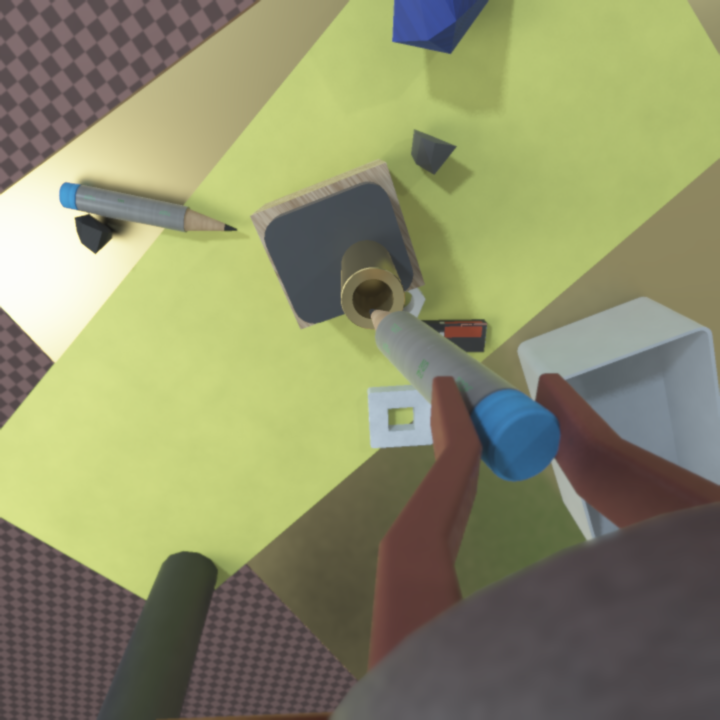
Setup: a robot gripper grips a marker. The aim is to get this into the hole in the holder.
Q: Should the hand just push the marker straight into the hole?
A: Not yet. Swing the marker's rear end 13.9° left, pivoting on its leading end. Shift the marker 1.7 mm right. Then guide it straight in.

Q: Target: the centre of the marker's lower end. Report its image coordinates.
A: (371, 310)

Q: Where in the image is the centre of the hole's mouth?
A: (373, 299)

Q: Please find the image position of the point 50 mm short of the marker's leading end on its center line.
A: (412, 346)

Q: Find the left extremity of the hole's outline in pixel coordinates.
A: (352, 303)

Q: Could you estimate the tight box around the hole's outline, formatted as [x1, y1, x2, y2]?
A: [352, 279, 393, 319]

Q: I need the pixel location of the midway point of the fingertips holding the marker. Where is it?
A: (493, 400)

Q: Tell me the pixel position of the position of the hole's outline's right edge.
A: (393, 295)

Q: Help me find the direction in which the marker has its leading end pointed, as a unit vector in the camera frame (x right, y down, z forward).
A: [-0.26, -0.34, 0.90]

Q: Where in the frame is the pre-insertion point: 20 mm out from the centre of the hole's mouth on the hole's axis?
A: (375, 312)

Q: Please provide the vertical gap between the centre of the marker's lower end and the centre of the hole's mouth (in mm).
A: 17.4 mm

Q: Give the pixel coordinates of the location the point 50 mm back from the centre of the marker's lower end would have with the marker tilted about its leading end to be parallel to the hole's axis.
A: (378, 356)
